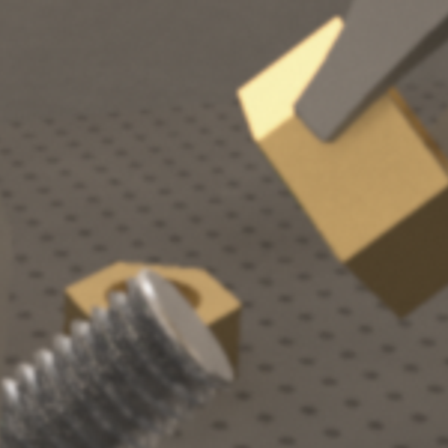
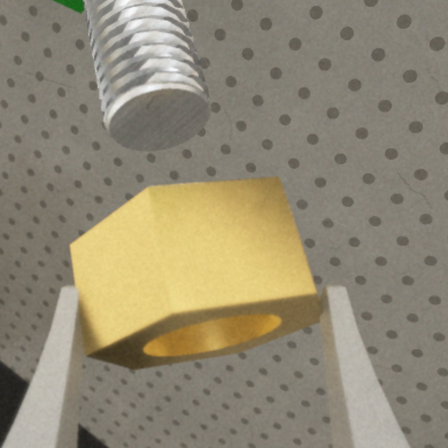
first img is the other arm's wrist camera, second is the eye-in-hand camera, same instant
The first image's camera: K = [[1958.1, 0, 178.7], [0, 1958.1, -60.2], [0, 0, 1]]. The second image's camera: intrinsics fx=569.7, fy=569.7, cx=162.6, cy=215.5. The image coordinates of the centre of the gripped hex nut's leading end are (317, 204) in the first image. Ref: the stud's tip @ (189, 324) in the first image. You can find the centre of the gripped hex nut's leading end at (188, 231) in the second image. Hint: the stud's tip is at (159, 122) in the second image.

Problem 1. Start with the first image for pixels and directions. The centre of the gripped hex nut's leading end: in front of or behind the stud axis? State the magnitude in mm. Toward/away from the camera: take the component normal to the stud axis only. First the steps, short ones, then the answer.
The first image: leading end at (317, 204), stud at (189, 324)
The second image: leading end at (188, 231), stud at (159, 122)
Let g be the gap along the axis, d the offset away from the first image's camera, and s the offset downward in the first image
s ≈ -1.9 mm
In the first image it looks 22.9 mm out along the axis: 0.98 g + 0.19 d = 22.9
In the second image it looks 0.6 mm across the axis (right is positive): 0.95 d + 0.31 s = 0.6
Solving: g = 23.1 mm, d = 1.3 mm
So: 1.3 mm behind

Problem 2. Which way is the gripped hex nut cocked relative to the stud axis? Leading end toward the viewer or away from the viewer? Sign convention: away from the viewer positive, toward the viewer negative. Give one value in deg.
1
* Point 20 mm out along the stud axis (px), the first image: (307, 231)
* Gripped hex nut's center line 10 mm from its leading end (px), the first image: (377, 160)
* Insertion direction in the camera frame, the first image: [-0.77, 0.63, 0.07]
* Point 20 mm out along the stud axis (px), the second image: (182, 220)
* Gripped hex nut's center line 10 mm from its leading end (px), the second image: (202, 291)
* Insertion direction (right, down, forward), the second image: [-0.19, -0.87, 0.45]
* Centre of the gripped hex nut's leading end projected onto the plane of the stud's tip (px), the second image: (160, 114)
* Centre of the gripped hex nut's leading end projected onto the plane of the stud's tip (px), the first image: (182, 312)

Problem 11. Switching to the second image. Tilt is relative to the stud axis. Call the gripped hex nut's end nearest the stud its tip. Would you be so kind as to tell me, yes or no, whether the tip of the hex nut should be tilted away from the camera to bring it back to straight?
Yes

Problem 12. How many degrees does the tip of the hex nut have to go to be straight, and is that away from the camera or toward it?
2°, away from the camera

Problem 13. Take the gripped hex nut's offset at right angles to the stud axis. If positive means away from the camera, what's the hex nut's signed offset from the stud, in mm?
-2.2 mm
